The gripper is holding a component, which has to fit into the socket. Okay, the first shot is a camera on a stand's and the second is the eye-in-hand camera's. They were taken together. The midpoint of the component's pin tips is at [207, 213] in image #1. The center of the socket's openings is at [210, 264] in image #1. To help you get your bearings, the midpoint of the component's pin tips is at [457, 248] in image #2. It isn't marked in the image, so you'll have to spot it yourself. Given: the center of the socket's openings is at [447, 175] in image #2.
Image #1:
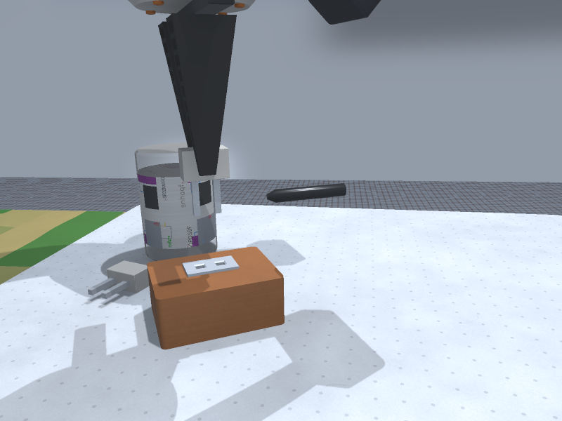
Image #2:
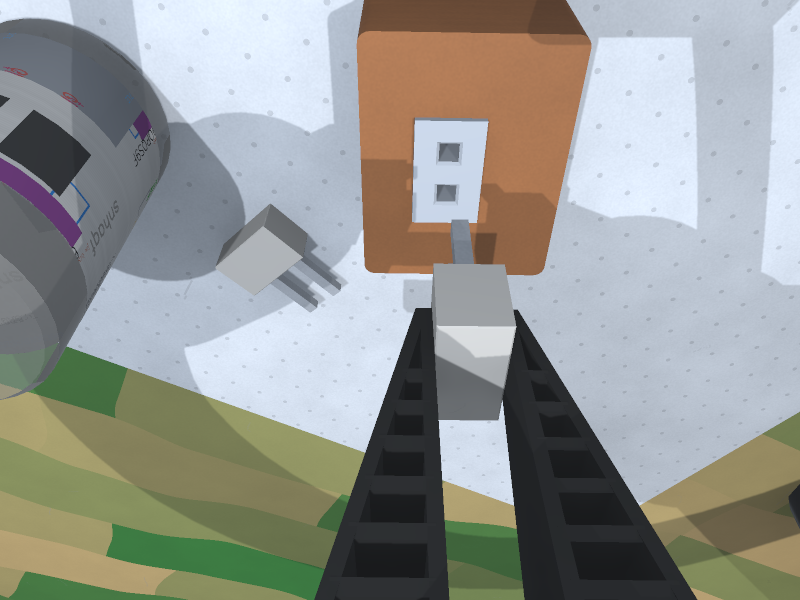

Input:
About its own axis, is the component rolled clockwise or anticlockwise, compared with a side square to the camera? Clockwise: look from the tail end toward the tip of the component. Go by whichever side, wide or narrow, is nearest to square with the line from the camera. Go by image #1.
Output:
Anticlockwise

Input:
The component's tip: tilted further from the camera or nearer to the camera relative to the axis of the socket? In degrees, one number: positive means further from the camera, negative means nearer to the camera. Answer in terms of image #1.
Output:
0

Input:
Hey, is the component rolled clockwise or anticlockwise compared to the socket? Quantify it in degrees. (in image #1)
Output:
0°

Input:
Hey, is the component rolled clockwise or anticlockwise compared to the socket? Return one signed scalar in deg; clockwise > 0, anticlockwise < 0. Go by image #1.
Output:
0

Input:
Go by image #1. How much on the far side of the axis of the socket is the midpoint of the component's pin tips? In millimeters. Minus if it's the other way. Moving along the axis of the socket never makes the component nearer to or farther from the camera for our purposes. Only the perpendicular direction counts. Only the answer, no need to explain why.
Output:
-0.6

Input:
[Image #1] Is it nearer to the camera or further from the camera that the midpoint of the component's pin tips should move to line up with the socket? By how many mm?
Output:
Further, 0.6 mm

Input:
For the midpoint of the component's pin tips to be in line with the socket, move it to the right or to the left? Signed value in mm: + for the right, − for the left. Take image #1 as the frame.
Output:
-0.3
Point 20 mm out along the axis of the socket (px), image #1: [208, 232]
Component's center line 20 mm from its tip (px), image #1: [205, 179]
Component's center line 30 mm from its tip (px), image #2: [467, 347]
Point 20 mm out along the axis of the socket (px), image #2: [451, 219]
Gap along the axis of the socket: 31.4 mm
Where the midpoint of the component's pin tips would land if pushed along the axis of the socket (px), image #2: [450, 174]
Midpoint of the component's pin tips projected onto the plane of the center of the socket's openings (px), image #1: [210, 264]
